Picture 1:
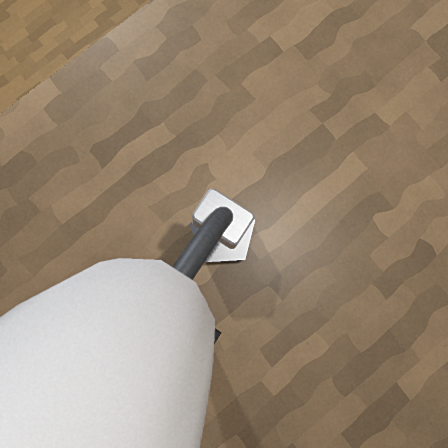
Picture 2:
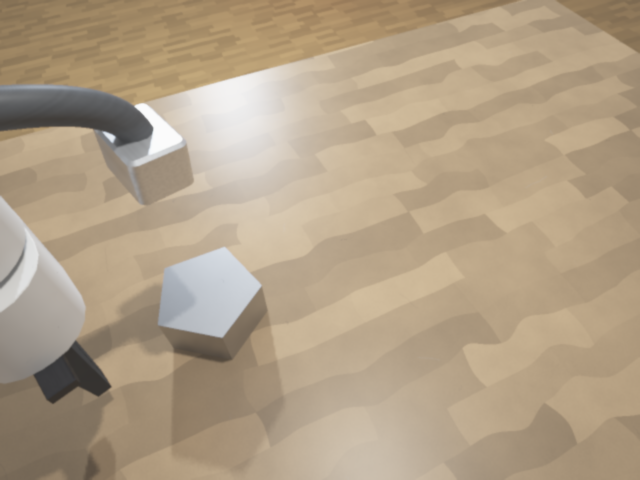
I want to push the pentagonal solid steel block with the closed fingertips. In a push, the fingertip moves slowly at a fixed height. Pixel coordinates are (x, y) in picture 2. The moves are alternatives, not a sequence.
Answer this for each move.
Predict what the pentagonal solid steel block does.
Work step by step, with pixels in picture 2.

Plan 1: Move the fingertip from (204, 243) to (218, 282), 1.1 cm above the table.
Center of mass: (212, 303)
Looking along the push, its line passes 0.9 cm left of the center of mass.
Pushing on the left turns it clockwise.
Answer: It slides, and turns clockwise by about 10° (seen from above).

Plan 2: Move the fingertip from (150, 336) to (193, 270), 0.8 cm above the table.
Center of mass: (212, 303)
Looking along the push, its line passes 2.9 cm left of the center of mass.
Pushing on the left turns it clockwise.
Answer: It slides, and turns clockwise by about 25° (seen from above).

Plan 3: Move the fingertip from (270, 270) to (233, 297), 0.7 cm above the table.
Center of mass: (212, 303)
The line of the push goes through the center of mass.
That leaves almost no lever to turn it.
Answer: It slides along with almost no turn.

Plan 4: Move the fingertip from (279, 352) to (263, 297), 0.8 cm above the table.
Center of mass: (212, 303)
Looking along the push, its line passes 3.2 cm right of the center of mass.
Pushing on the right turns it counterclockwise.
Answer: It slides, and turns counterclockwise by about 25° (seen from above).

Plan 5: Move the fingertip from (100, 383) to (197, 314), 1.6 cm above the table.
Center of mass: (212, 303)
The line of the push goes through the center of mass.
That leaves almost no lever to turn it.
Answer: It slides along with almost no turn.
